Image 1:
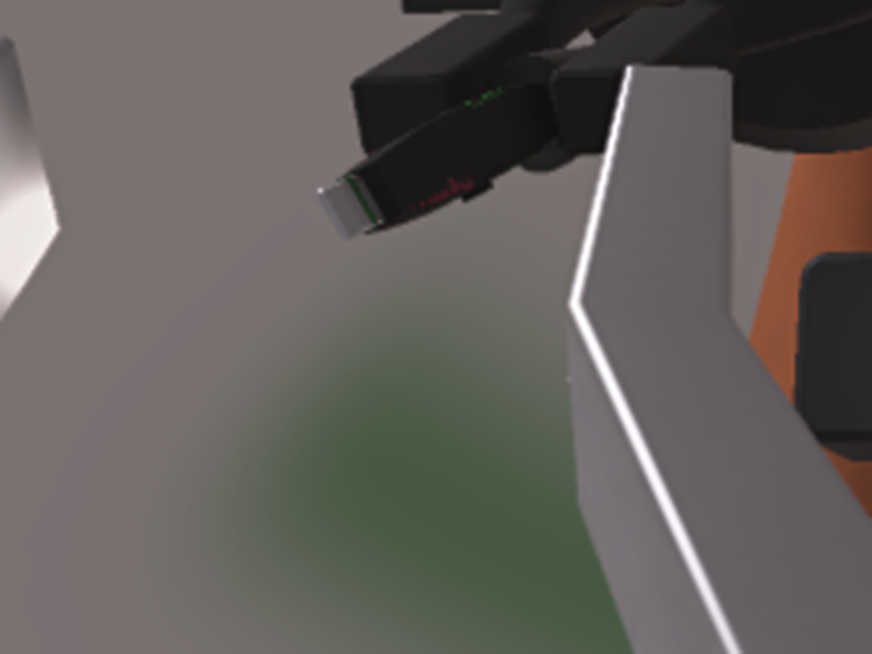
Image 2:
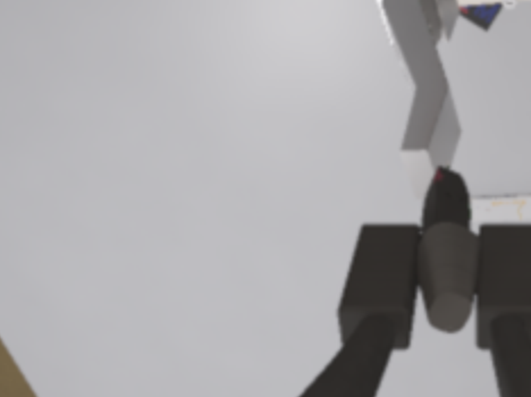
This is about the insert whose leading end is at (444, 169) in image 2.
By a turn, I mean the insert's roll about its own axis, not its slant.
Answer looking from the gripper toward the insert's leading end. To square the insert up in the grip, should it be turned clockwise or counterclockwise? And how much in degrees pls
25° counterclockwise
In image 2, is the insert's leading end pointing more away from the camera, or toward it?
Away
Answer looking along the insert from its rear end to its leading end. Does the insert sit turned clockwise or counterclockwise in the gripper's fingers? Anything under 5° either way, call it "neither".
Clockwise
